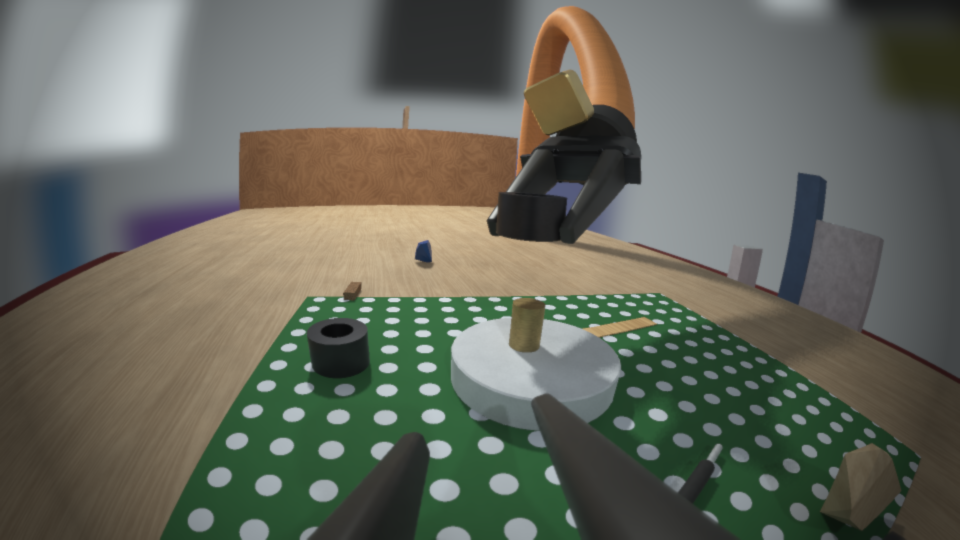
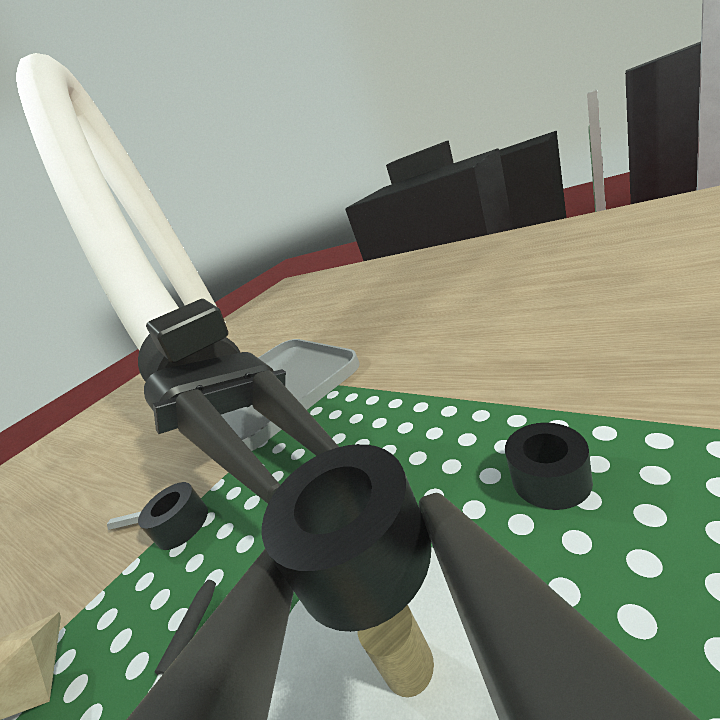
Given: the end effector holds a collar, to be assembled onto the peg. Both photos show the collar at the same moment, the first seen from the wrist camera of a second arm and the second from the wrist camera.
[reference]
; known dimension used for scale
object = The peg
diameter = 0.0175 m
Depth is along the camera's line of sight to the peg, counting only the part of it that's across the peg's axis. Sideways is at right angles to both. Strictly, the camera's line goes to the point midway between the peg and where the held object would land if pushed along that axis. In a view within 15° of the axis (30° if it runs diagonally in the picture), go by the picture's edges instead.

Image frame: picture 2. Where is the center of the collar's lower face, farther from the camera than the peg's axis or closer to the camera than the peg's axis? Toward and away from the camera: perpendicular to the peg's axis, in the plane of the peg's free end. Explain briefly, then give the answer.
Picture 2: lower end at x=363, y=555, peg at x=384, y=622
Picture 1: lower end at x=529, y=235, peg at x=529, y=303
Let g be the gap along the axis, d the offset away from picture 2's camera, and s the offset to the right in picture 2
s ≈ 3.9 mm
In picture 2 it looks 14.3 mm out along the axis: 0.53 g + 0.84 d - 0.02 s = 14.3
In picture 1 it looks 35.3 mm out along the axis: 0.94 g - 0.34 d + 0.03 s = 35.3
Solving: g = 35.5 mm, d = -5.3 mm
Answer: closer
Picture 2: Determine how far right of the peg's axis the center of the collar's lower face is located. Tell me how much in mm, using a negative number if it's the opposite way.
3.9
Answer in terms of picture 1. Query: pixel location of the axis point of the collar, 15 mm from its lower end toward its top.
x=532, y=206
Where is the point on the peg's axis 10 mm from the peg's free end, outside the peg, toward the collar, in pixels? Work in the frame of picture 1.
x=531, y=285
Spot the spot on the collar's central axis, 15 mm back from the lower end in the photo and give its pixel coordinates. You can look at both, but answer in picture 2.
x=342, y=515
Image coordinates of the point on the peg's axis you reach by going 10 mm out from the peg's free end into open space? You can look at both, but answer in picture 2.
x=373, y=604
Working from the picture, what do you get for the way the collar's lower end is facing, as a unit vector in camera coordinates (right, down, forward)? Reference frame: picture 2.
[0.34, 0.85, 0.40]
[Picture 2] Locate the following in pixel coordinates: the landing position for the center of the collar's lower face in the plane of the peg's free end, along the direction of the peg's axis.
x=403, y=630
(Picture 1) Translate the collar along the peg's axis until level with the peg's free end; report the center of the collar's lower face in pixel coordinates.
x=523, y=299
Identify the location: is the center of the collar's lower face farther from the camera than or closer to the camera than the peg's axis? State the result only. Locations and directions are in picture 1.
farther
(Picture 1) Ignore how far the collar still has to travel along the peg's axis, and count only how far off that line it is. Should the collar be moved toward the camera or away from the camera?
toward the camera
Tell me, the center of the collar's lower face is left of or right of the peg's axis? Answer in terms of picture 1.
left
